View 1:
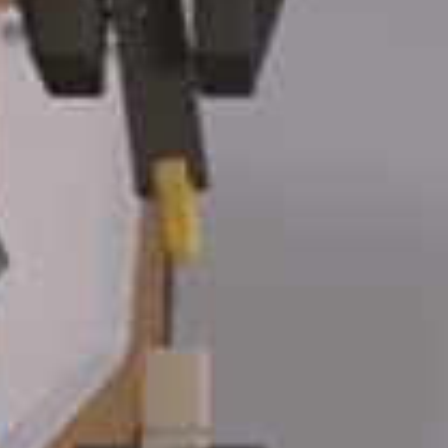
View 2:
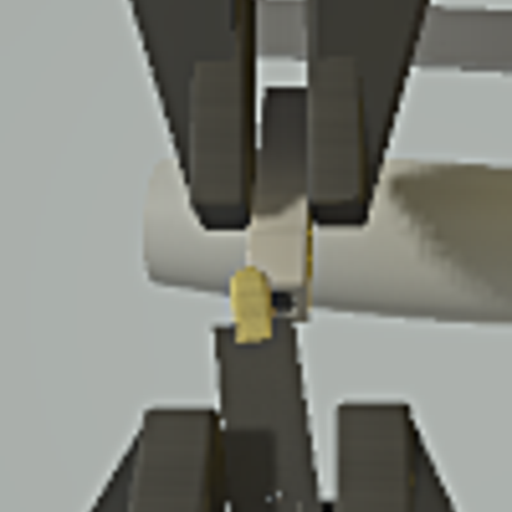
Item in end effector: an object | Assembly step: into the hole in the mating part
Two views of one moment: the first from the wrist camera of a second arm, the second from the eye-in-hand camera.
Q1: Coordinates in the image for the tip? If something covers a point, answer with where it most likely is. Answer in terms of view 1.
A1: (182, 260)

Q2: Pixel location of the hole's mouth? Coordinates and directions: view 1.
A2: (175, 352)

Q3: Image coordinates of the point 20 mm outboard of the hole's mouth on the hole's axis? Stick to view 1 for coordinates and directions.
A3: (177, 204)

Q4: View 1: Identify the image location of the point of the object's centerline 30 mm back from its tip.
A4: (152, 38)

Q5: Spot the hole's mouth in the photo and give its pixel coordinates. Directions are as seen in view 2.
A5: (276, 304)

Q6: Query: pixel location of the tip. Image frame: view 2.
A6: (248, 272)

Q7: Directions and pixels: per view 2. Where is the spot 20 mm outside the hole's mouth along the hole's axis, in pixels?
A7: (268, 421)

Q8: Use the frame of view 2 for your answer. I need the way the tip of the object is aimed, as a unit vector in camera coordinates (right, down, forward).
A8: [-0.16, -0.71, 0.68]

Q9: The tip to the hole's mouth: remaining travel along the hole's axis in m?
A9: 0.008 m

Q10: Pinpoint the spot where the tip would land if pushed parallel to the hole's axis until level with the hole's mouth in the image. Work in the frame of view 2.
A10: (252, 226)

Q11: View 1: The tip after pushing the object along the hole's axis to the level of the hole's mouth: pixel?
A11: (181, 328)

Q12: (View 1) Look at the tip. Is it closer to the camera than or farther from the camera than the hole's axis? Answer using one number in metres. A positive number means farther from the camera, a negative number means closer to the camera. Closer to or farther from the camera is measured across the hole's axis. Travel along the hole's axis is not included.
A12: -0.013

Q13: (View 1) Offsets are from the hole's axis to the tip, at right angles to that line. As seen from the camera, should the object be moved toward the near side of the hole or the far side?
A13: far

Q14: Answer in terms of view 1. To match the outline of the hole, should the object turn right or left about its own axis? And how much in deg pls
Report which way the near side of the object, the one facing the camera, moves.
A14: Hard to tell from this view: somewhere between 6 deg left and 38 deg right. I'd look again from closer, or from another side.

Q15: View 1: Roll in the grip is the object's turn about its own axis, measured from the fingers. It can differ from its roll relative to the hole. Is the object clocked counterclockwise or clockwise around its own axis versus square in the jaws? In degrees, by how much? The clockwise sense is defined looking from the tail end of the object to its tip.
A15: Can't tell exactly from this view: somewhere between 19 deg clockwise and 26 deg counterclockwise. I'd look again from closer, or from another side.

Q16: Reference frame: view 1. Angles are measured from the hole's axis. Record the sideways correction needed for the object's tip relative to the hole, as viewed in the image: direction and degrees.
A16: Left, 8°

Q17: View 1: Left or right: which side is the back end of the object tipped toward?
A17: Left

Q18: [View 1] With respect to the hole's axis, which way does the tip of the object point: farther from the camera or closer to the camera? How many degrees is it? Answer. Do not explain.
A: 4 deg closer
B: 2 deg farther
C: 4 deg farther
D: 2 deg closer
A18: A

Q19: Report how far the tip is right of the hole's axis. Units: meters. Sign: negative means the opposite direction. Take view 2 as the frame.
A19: -0.004

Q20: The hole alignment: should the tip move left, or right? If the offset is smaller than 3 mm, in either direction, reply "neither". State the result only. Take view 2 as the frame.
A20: right
